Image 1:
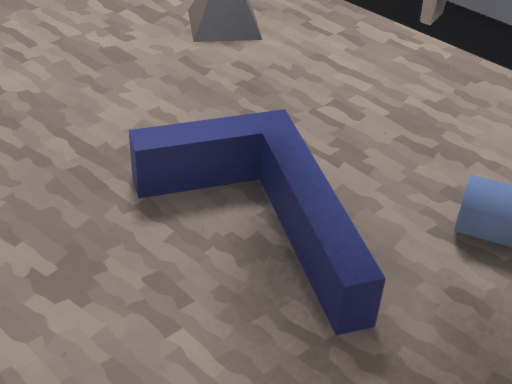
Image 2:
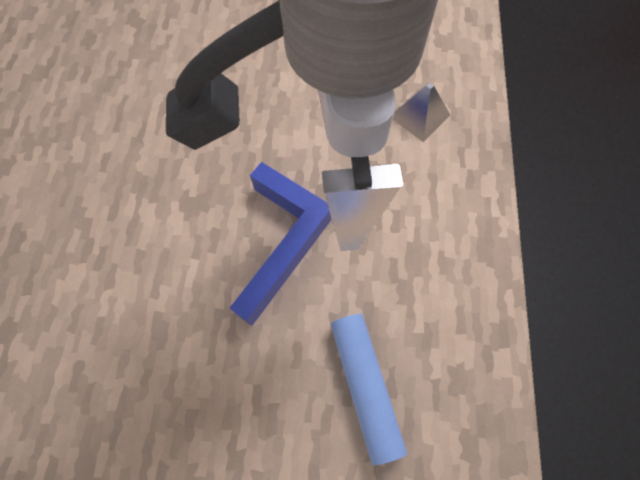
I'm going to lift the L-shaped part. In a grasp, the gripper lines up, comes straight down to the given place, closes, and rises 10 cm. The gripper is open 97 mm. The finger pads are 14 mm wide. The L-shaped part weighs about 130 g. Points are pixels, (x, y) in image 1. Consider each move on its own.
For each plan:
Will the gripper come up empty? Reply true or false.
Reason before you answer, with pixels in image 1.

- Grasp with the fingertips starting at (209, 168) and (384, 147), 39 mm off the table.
Way in: clear.
Between the pads: nothing. They close 5 mm short of it.
Answer: true

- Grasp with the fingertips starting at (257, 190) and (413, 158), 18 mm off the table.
Way in: clear.
The fingers overlap it by 16 mm from their tips.
Width at the pads: 20 mm
Once gripped, the pads press on it head-on.
Weight: about 130 g
Center of mass: (268, 190), 16 mm horizontally from the middle of where it's gripped
The pads can hold that.
Answer: false

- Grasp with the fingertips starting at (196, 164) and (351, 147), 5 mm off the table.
Way in: a finger hits the L-shaped part at (197, 130).
Answer: true

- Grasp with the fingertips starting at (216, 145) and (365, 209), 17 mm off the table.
Way in: a finger hits the L-shaped part at (210, 126).
Answer: true
